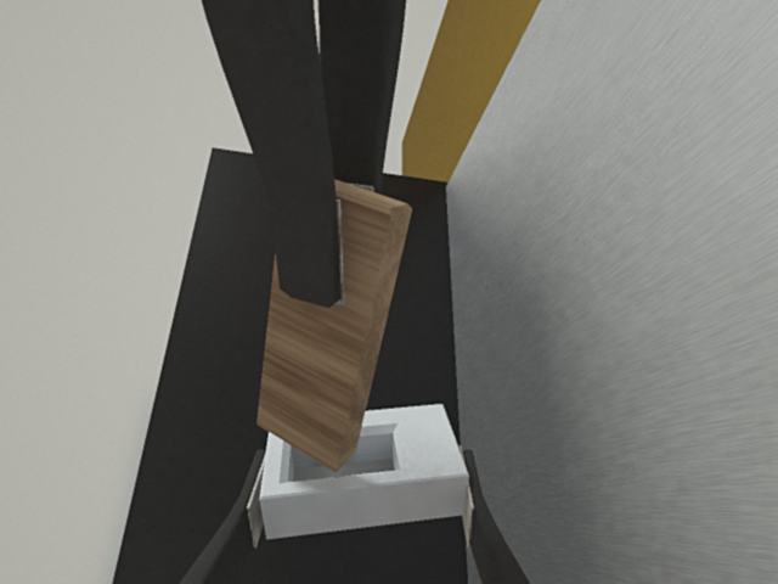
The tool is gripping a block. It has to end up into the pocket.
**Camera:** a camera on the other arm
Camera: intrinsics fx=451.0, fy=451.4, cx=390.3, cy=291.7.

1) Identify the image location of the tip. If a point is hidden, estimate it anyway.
(305, 440)
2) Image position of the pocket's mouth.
(343, 451)
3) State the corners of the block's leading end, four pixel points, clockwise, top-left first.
(261, 426), (280, 412), (350, 453), (334, 471)
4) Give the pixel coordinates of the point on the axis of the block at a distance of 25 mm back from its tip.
(318, 363)
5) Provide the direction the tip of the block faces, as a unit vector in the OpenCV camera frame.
[-0.20, 0.89, 0.41]
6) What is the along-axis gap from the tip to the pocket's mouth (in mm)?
8.9
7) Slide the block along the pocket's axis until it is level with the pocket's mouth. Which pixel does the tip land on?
(308, 464)
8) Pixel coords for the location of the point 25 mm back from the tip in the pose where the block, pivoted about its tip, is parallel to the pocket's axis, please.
(297, 363)
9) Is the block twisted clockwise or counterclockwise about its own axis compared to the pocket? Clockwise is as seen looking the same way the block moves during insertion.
Clockwise
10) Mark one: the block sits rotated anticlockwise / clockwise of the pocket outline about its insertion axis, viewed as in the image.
clockwise
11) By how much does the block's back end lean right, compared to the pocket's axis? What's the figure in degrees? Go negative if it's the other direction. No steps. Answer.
+12
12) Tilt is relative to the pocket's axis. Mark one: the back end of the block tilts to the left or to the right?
right
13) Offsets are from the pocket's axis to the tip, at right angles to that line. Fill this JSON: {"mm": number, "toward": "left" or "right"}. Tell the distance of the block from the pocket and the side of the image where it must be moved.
{"mm": 10.1, "toward": "right"}
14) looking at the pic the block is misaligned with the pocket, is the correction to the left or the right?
to the right
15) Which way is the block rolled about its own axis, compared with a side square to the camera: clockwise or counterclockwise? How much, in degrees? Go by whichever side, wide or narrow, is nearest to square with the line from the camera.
31 degrees clockwise
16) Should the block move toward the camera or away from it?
away
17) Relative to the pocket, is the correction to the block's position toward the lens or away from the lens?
Away from the lens
